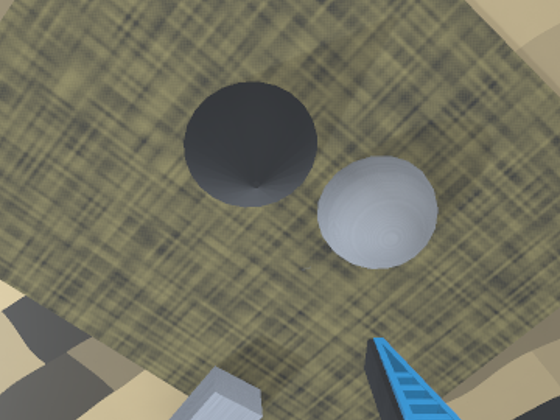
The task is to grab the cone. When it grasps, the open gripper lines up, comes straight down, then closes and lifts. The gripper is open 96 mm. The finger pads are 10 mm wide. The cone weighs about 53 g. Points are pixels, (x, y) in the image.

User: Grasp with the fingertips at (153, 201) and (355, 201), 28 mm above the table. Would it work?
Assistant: No.
